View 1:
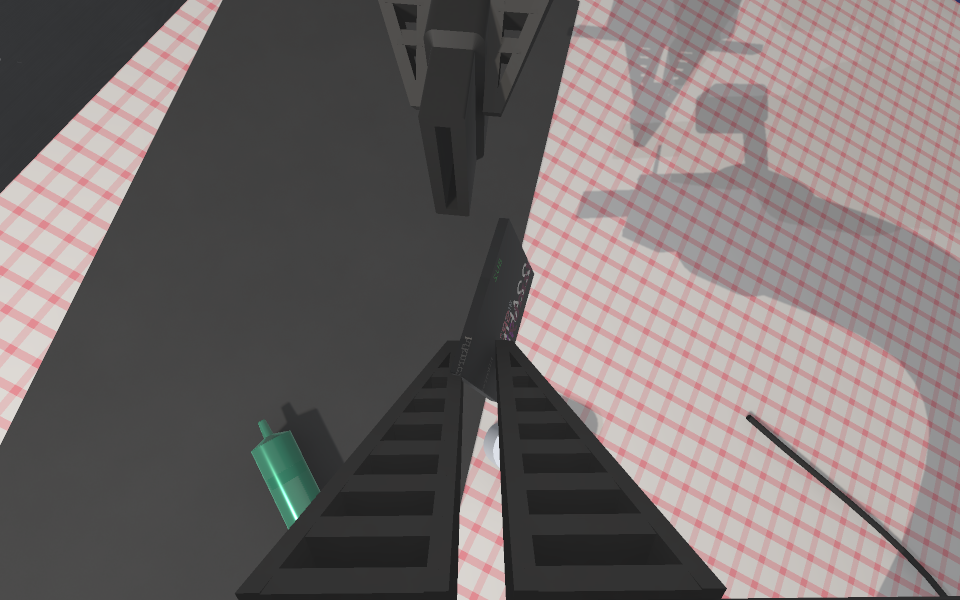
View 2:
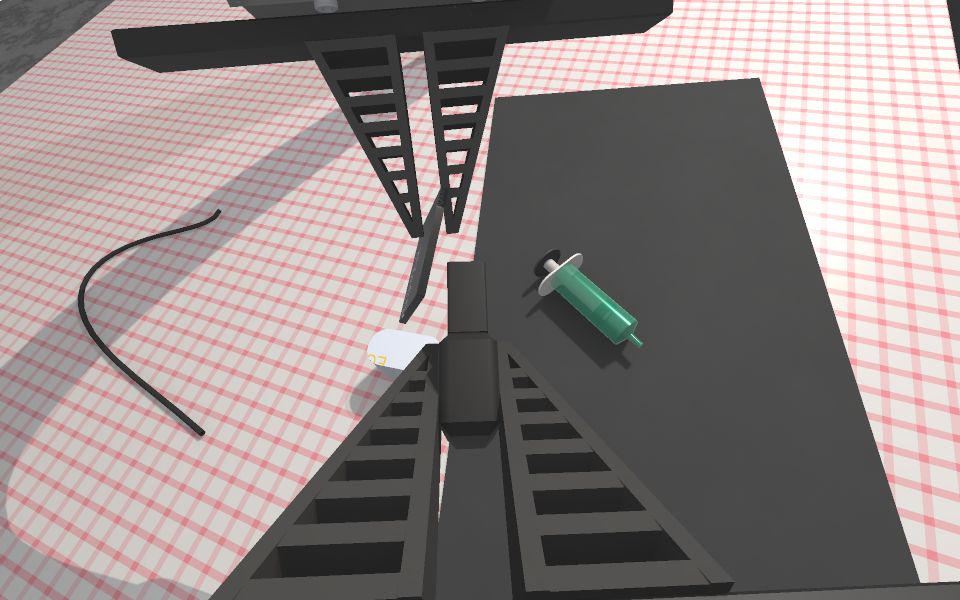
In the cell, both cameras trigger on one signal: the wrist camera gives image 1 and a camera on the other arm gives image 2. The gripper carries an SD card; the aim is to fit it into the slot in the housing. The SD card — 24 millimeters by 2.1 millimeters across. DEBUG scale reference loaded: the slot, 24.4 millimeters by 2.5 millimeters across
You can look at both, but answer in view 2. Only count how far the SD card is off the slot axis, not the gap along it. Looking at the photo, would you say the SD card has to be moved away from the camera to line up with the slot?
No

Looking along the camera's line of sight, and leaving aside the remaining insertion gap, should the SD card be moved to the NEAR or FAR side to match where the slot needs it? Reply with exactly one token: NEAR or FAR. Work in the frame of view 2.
NEAR

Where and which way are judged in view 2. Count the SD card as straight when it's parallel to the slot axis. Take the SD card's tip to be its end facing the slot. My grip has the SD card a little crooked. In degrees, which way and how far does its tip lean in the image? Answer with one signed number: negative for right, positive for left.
11°

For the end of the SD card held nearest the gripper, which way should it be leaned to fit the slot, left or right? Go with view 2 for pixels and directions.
left

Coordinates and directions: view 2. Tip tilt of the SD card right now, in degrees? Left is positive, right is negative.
+11°

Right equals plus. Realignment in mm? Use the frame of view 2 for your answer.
13 mm

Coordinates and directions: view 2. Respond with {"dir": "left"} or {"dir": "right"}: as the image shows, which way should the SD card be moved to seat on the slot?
{"dir": "right"}
